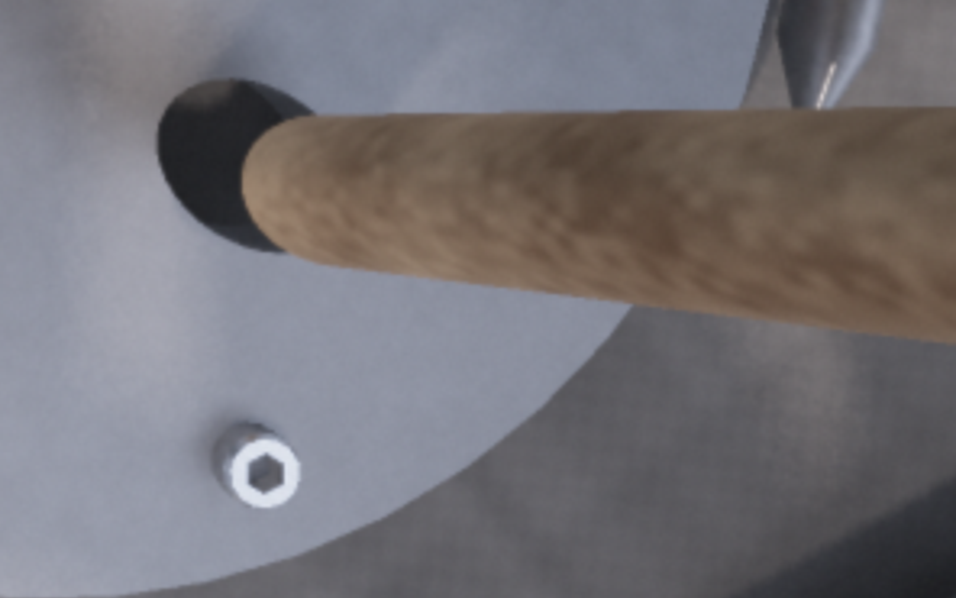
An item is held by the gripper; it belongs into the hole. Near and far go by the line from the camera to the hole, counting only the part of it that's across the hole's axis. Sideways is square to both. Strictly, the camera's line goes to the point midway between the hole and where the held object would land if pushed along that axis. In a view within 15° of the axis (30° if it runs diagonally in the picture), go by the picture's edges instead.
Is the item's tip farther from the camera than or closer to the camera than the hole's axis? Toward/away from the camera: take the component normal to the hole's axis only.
closer

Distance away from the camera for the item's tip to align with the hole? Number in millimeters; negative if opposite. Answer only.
1

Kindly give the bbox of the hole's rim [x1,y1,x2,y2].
[156, 78, 353, 252]

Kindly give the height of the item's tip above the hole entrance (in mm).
7 mm

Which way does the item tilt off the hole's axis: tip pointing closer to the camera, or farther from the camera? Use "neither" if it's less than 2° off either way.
closer

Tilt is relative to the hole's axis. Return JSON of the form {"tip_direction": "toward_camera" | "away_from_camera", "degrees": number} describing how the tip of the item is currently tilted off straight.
{"tip_direction": "toward_camera", "degrees": 3}

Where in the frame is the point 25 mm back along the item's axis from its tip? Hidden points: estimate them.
(861, 218)

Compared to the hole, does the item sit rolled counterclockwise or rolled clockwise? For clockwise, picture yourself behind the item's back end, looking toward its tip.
counterclockwise

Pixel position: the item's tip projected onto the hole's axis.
(333, 199)

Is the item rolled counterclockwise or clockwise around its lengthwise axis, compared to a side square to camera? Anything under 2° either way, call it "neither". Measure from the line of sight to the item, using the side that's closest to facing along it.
counterclockwise

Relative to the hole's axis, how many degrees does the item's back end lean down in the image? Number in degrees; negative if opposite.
-18

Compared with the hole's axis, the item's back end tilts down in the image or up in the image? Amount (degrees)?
up, 18°

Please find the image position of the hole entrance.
(255, 165)

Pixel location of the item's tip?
(321, 189)
